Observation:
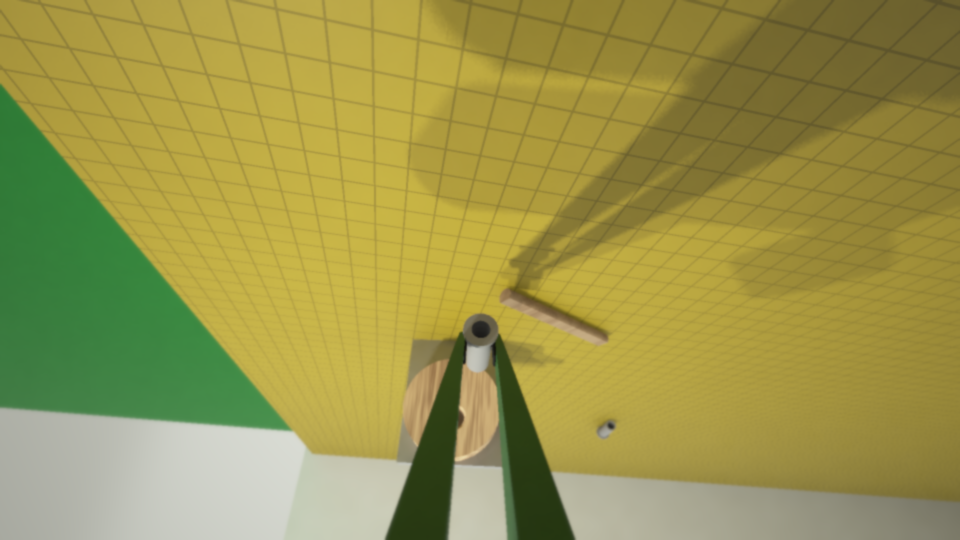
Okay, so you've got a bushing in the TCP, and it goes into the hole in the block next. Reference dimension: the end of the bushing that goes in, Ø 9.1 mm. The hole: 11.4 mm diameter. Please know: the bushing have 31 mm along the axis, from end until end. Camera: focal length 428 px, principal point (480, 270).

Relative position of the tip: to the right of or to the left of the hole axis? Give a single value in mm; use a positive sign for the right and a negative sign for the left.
13
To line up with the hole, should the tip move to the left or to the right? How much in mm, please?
Left, 13 mm
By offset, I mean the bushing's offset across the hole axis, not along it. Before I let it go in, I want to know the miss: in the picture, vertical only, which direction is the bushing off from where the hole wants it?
Up
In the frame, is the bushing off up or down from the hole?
up
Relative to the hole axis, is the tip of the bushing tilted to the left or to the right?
Left
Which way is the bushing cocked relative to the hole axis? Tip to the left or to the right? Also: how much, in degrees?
Left, 2.7 degrees
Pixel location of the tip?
(477, 361)
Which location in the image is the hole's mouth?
(453, 417)
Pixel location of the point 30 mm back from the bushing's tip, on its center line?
(480, 331)
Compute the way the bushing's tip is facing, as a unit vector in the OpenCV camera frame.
[-0.04, 0.53, 0.85]
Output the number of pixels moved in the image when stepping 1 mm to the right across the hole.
1.9
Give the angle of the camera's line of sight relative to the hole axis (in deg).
13.7 degrees
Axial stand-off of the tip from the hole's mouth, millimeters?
Unclear from nearly end-on: roughly 45 to 69 mm. A look from the side would settle it.
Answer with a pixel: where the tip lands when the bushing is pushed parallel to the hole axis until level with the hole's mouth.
(478, 403)
